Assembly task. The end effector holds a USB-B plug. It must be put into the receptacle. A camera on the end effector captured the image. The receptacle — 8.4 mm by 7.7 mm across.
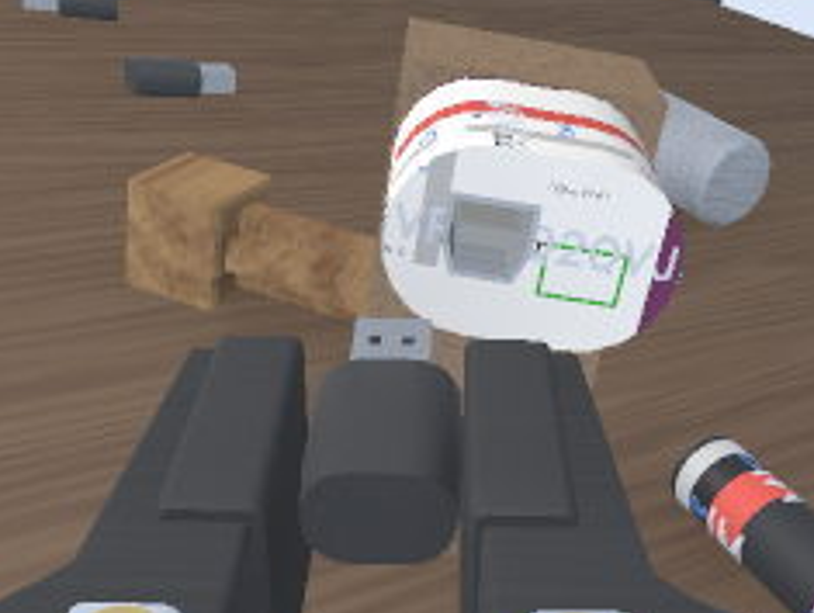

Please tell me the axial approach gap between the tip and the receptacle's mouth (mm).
3.3
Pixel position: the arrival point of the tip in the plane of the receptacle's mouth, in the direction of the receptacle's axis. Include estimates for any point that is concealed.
(395, 334)
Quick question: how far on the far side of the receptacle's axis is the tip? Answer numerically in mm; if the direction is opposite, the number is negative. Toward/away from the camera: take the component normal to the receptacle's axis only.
11.4
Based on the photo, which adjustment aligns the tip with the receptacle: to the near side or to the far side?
near side
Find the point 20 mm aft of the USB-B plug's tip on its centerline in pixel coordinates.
(385, 443)
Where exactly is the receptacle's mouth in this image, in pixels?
(487, 239)
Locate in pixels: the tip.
(394, 347)
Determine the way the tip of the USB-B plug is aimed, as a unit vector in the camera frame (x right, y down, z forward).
[0.01, -0.53, 0.85]
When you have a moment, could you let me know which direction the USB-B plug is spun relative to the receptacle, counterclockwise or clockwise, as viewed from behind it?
Counterclockwise
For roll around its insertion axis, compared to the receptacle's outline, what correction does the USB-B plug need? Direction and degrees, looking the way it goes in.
Clockwise 9°
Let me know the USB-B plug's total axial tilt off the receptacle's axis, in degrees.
0
